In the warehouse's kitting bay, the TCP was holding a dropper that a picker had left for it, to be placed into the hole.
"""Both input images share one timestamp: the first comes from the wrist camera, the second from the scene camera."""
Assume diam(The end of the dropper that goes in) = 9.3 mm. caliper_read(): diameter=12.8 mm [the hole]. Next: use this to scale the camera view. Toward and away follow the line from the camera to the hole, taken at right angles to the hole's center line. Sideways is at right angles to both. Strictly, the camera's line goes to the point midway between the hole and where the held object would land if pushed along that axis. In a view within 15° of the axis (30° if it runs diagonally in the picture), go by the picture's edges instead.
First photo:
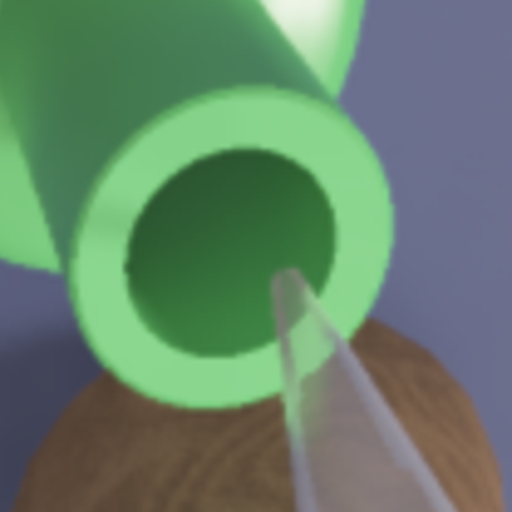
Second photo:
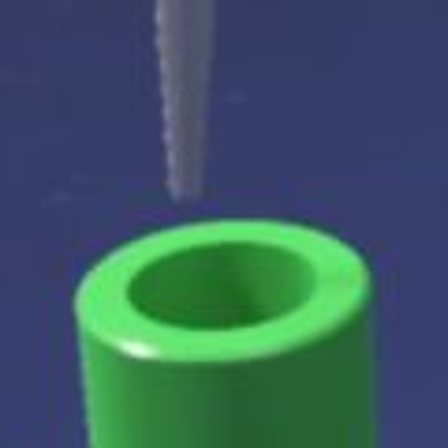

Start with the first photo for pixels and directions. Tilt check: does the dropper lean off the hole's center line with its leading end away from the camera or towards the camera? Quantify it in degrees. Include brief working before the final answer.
If it were straight, the dropper would be seen about 22° from end-on
It's seen about 20° from end-on
Its rear end leans 22 - 20 = 2° towards the camera, so its leading end points away from the camera
Answer: 2 degrees away
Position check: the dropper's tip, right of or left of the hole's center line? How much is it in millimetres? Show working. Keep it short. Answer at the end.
Leading end at (287, 284), hole at (230, 255)
Gap along the axis ≈ 7.0 mm
Pushed straight in, it lands at (266, 246)
Its miss has a component of 36.0 px right
Scale that way ≈ 17.86 px/mm
Offset = 36.0 / 17.86 = 2.0 mm
Answer: 2.0 mm right
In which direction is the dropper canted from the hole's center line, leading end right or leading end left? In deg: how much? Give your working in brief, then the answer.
Leading end at (287, 284)
20 mm back along its center line: (331, 409)
If it were straight, that would be at (358, 411)
The difference has a component of 22.6 px left
At about 21.0 px/mm, that's 22.6 / 21.0 = 1.1 mm
Its rear end leans asin(1.1 / 20) = 3° that way, so its leading end points right
Answer: 3 degrees right
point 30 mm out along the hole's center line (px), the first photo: (327, 443)
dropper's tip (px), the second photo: (185, 194)
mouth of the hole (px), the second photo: (222, 285)
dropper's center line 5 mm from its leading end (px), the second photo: (185, 119)
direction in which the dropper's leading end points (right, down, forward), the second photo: [0.02, 0.80, 0.60]
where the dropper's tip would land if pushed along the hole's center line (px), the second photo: (193, 294)
